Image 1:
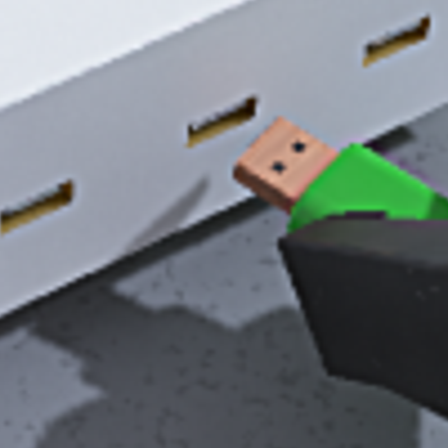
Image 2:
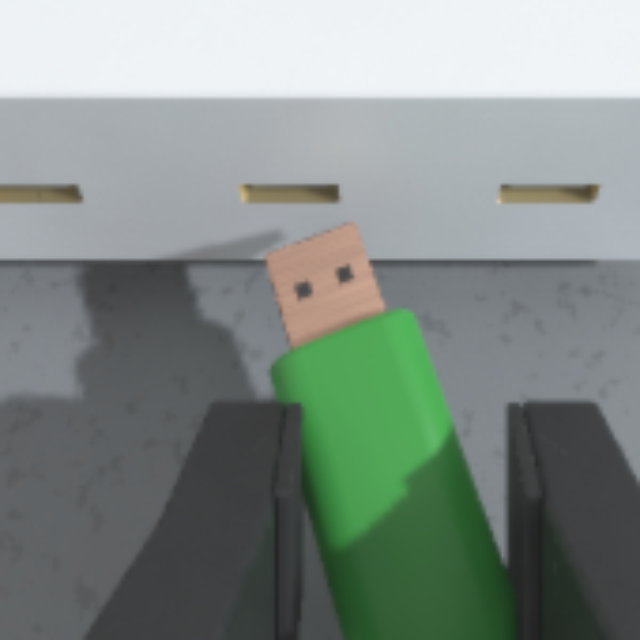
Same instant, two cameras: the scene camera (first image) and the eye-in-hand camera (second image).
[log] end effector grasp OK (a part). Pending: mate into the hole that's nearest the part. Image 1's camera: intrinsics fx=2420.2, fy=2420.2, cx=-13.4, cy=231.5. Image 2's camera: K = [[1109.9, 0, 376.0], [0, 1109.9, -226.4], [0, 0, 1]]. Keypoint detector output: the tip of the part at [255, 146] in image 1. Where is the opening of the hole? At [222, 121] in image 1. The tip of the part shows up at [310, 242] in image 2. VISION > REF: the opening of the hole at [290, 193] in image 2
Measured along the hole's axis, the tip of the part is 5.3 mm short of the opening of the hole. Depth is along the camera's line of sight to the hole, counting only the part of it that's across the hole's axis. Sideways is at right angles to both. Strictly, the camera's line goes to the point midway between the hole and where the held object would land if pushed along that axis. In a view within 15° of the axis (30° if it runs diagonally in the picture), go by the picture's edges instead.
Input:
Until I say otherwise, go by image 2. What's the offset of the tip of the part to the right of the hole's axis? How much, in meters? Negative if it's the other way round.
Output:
0.003
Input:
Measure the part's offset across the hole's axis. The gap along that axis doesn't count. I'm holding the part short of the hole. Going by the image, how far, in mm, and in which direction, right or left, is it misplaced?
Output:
3 mm, right
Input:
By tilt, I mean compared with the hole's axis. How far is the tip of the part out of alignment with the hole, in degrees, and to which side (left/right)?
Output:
21 degrees, left
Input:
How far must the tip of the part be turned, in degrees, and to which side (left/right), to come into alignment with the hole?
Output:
21 degrees, right
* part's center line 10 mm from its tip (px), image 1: [309, 180]
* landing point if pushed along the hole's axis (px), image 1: [235, 125]
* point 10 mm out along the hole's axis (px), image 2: [285, 272]
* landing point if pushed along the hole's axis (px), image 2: [311, 201]
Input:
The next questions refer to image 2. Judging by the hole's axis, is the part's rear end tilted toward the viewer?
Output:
no
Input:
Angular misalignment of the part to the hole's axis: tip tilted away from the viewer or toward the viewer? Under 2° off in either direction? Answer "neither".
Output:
toward
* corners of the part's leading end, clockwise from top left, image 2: [263, 253], [354, 219], [354, 231], [265, 264]
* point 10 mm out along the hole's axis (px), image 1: [259, 162]
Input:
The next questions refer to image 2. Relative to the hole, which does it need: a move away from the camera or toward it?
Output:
toward
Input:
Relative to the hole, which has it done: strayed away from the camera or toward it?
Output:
away
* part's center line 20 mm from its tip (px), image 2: [363, 410]
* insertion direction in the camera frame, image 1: [-0.51, -0.64, 0.58]
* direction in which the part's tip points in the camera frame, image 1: [-0.78, -0.53, 0.35]
